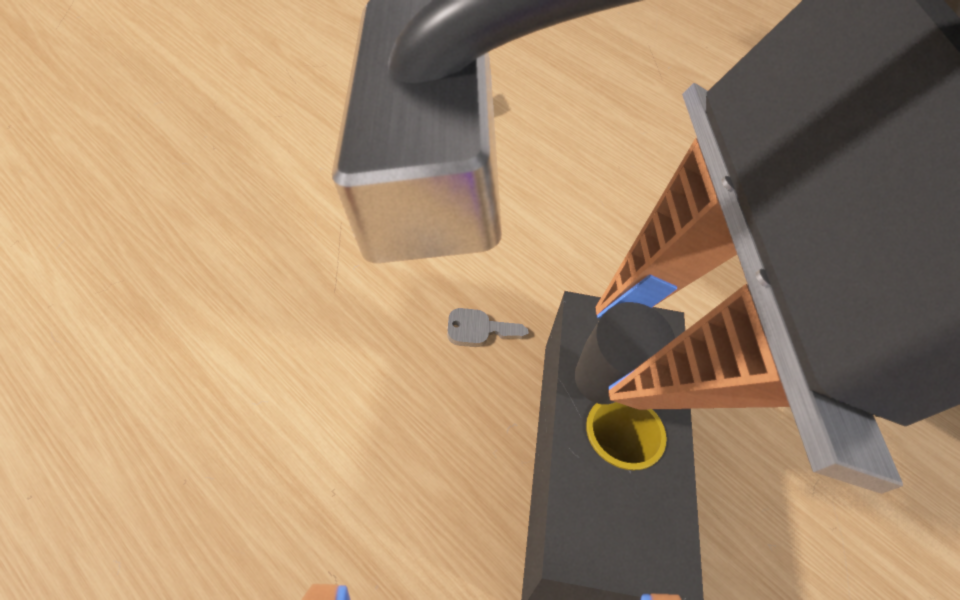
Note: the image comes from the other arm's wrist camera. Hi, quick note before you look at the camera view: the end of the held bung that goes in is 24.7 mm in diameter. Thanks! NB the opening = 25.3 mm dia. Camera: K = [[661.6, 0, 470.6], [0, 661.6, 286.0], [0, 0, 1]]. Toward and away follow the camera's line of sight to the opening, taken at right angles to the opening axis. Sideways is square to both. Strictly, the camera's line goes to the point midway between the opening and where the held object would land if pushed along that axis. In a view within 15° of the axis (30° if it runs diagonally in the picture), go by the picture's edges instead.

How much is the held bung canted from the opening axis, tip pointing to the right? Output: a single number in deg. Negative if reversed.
-7
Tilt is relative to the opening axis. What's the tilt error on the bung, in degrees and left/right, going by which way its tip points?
7° left
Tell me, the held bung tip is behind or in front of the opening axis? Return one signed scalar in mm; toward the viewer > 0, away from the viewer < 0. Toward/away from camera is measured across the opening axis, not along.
-10.2
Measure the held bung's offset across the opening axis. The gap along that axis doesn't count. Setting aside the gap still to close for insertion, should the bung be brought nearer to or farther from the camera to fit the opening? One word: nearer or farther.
nearer
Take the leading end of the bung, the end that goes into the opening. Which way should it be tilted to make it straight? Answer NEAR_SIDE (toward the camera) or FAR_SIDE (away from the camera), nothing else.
NEAR_SIDE
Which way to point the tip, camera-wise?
Toward the camera.
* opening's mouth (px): (626, 430)
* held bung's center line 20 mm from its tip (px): (618, 359)
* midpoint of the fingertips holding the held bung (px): (616, 356)
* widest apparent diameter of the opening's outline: 73 px
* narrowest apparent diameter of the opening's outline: 59 px
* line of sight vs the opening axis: 32 degrees
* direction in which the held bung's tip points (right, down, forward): [-0.12, 0.45, 0.89]
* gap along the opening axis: 6.3 mm
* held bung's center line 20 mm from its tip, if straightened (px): (615, 348)
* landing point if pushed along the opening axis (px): (597, 386)
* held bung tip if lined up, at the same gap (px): (631, 422)
